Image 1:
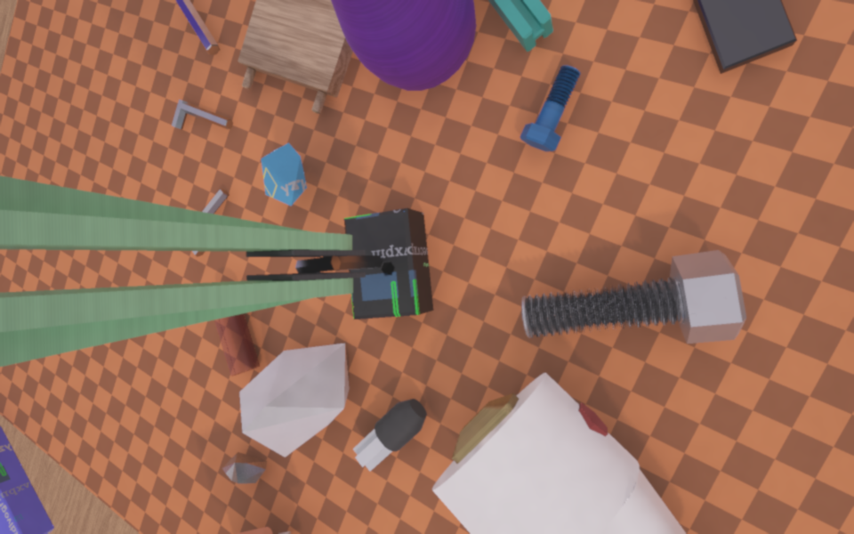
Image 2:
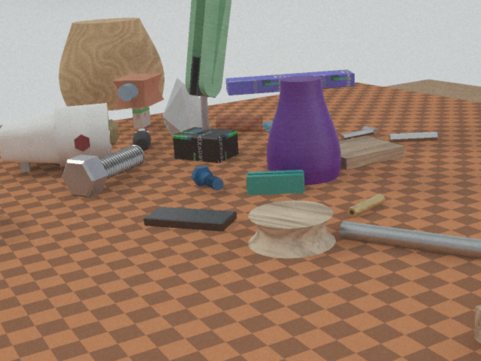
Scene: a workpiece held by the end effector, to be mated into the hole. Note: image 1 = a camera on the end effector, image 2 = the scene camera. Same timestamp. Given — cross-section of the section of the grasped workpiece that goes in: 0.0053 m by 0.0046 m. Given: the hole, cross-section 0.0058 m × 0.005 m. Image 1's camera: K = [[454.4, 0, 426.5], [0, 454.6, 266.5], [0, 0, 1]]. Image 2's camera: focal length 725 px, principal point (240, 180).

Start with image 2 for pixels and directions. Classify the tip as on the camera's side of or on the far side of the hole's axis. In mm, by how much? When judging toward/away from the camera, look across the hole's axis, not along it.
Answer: far side, 0.8 mm
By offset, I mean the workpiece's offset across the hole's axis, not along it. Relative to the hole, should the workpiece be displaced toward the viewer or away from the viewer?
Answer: Toward the viewer
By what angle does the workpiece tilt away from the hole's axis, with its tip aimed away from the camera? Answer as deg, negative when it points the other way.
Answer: -2.6
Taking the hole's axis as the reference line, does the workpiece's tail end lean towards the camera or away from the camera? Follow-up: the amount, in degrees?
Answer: away, 2.6°
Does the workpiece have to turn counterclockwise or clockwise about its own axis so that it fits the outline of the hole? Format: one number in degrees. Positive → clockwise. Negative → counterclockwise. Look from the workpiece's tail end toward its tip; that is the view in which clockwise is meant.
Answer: 0.5
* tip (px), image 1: (377, 261)
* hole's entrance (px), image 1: (387, 268)
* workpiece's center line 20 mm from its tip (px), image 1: (349, 262)
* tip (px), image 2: (205, 130)
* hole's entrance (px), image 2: (200, 132)
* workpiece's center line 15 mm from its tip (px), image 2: (204, 111)
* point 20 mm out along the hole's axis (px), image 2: (198, 107)
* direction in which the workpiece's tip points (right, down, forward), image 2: [0.05, 0.97, 0.24]
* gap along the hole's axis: 1.4 mm
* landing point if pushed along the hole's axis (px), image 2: (205, 132)
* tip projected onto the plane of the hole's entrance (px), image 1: (379, 261)
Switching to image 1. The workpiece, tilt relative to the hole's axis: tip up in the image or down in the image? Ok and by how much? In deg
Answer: up, 1.1°
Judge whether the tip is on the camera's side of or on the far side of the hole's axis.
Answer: far side
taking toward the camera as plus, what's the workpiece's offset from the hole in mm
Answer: -3.5 mm
